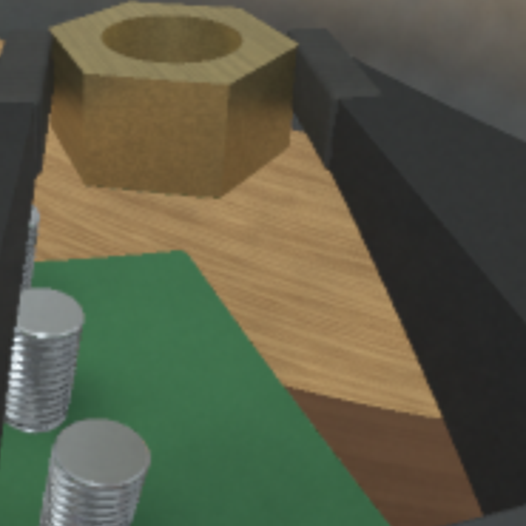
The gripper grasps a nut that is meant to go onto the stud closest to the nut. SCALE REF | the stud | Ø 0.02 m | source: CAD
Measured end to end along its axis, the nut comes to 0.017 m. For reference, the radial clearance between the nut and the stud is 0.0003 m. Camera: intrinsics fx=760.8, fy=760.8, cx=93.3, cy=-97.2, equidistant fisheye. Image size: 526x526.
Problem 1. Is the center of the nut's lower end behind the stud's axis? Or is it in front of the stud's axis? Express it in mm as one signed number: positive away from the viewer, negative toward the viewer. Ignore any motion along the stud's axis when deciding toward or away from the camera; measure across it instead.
-0.1

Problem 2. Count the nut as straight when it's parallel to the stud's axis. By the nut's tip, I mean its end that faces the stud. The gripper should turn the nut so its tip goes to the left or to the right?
So the tip goes to the left.

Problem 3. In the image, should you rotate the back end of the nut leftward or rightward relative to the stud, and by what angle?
Rightward, 7°

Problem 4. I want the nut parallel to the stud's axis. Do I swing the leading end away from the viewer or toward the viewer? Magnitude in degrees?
toward, 2°
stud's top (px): (102, 450)
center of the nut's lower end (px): (167, 140)
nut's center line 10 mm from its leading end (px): (170, 81)
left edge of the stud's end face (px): (57, 441)
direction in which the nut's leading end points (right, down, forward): [0.00, 0.99, 0.17]
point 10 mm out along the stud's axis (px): (109, 419)
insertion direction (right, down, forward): [-0.13, 0.98, 0.16]

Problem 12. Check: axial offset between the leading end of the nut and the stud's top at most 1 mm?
no
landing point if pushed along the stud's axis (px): (102, 450)
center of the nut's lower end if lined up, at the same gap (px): (167, 140)
